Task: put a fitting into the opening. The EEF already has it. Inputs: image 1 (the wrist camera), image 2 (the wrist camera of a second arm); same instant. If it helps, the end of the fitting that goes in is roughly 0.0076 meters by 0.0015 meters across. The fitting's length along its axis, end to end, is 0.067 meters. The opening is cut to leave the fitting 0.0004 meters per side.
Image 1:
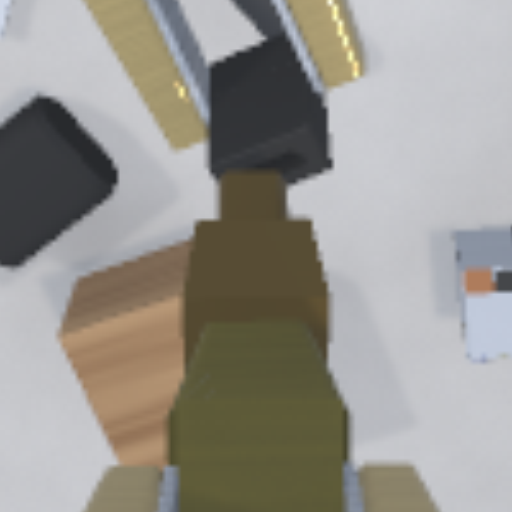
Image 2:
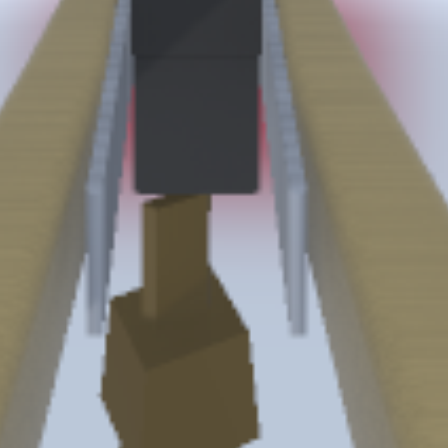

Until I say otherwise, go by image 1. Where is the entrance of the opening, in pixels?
[269, 169]
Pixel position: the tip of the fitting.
[251, 176]
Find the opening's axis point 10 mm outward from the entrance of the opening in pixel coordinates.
[271, 221]
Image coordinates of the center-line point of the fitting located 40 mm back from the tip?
[258, 444]
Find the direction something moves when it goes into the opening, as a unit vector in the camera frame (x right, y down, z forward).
[-0.02, -0.40, 0.92]
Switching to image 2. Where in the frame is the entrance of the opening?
[196, 174]
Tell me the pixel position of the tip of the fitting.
[178, 196]
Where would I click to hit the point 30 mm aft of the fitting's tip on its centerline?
[178, 435]
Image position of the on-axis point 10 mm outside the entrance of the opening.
[196, 259]
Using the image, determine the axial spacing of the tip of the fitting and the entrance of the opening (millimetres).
2 mm
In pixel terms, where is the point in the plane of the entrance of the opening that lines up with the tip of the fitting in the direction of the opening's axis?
[178, 181]
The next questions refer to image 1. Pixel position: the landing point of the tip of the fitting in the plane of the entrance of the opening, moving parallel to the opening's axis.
[251, 168]
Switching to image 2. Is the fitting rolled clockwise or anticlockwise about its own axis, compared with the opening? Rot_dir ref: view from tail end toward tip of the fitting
Clockwise
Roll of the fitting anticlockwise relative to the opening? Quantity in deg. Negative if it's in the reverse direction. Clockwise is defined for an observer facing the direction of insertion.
-24.5
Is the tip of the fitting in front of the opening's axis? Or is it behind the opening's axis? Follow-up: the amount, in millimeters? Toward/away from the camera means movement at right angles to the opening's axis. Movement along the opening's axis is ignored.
In front, 1 mm
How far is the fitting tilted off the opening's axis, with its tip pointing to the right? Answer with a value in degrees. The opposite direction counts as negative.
0.2
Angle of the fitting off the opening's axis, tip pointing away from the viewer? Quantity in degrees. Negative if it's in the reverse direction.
-1.8
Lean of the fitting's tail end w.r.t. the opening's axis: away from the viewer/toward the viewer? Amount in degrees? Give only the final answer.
Away, 1.8 degrees
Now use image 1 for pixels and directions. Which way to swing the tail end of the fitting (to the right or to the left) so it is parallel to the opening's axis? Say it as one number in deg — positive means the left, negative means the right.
0.6
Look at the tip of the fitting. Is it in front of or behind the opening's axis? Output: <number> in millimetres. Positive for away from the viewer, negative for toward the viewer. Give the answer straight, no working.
0
